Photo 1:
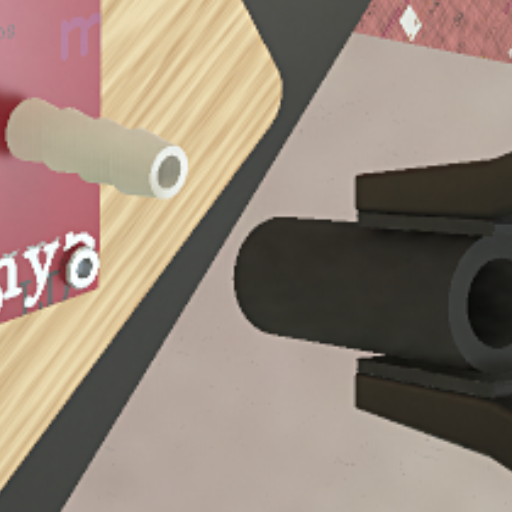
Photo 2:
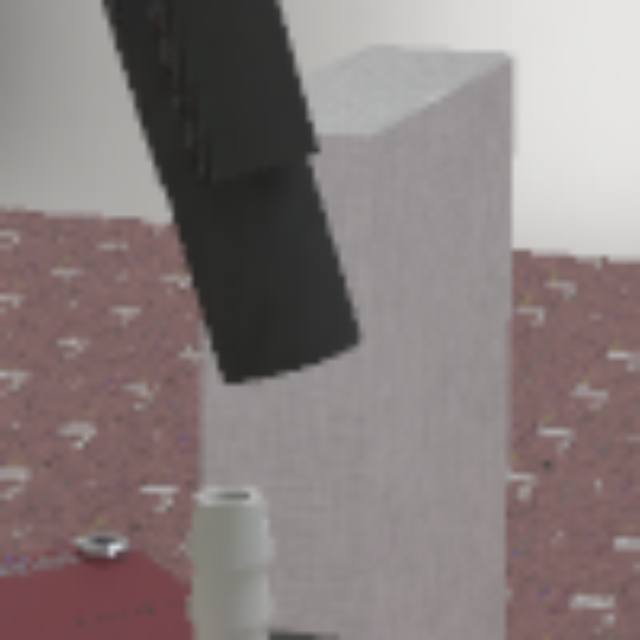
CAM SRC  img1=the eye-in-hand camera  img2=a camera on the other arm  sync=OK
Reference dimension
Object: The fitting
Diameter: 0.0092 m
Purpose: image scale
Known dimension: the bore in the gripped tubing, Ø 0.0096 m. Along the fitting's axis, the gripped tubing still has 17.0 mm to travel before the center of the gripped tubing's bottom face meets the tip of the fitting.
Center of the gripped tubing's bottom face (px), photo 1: [279, 275]
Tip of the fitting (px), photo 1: [169, 172]
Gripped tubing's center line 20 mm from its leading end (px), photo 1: [388, 289]
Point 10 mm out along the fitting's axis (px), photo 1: [226, 190]
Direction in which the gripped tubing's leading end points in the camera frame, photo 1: [-0.52, 0.00, 0.85]
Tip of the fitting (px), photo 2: [229, 496]
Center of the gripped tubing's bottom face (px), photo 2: [293, 362]
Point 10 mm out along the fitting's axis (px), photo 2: [228, 405]
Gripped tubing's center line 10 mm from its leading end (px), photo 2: [265, 268]
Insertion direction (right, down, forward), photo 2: [-0.01, 0.97, 0.24]
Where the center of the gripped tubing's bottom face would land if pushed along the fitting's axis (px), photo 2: [293, 520]
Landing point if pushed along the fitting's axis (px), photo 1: [180, 240]
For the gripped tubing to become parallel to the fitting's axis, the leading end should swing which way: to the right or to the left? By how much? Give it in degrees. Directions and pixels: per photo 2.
Left, 16.2°
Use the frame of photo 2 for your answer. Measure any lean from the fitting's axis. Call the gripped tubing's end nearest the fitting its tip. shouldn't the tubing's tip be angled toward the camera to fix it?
no
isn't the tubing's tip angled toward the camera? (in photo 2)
yes
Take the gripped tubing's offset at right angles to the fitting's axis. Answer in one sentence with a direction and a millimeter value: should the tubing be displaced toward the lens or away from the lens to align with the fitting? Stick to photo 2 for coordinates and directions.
It should be displaced 8.1 mm away from the lens.
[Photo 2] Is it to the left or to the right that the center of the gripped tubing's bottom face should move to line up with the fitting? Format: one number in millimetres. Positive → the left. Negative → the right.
+6.6
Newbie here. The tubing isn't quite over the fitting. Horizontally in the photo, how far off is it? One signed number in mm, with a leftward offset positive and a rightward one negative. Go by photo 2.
-6.6 mm
